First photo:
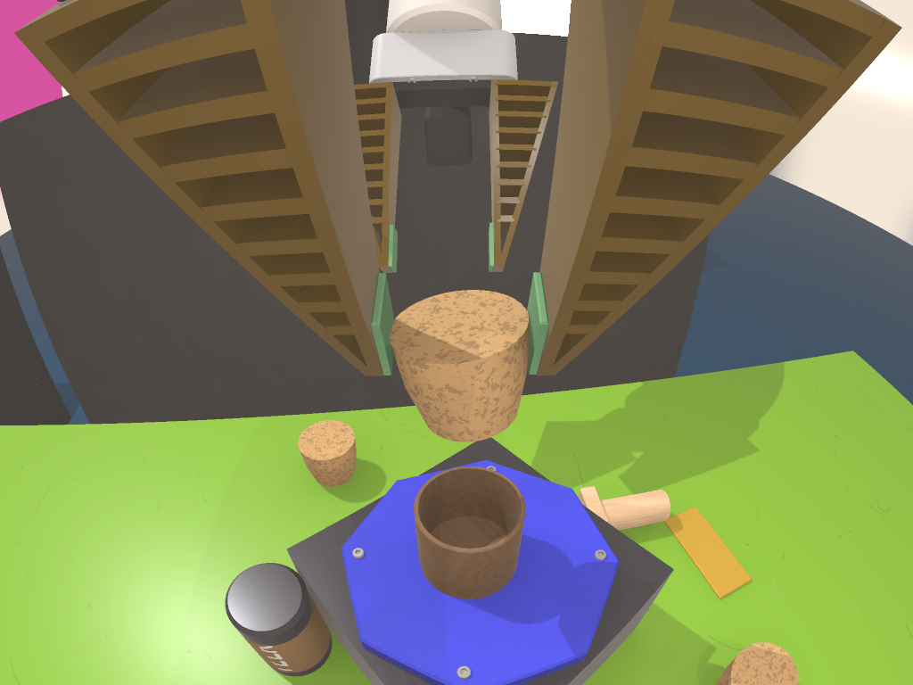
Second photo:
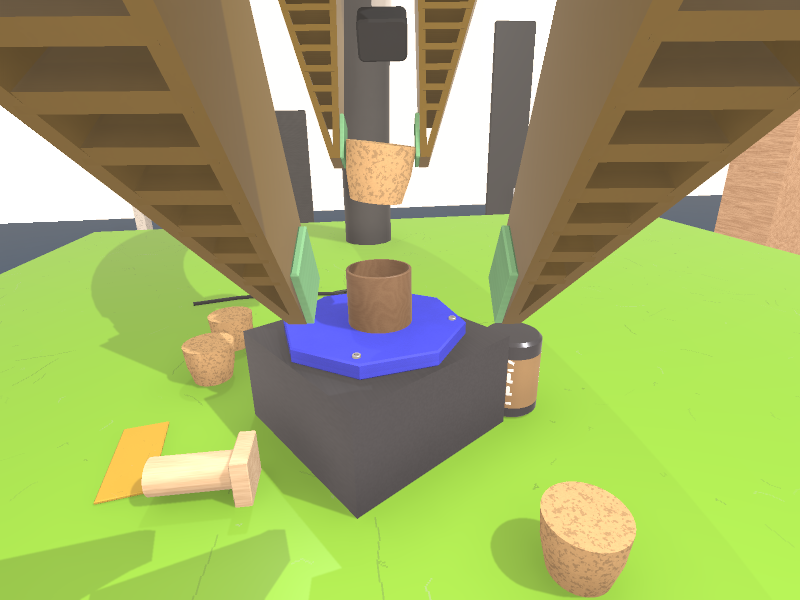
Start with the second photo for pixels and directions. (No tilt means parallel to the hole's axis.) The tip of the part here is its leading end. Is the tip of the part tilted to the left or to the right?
The tip is tilted to the left.
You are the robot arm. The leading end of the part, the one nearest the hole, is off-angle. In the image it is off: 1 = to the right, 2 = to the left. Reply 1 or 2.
2
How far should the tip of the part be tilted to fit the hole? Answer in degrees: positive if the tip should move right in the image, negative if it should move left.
+7°
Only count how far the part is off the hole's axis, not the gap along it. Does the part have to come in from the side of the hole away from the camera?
No
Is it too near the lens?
Yes
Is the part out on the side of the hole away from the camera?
No
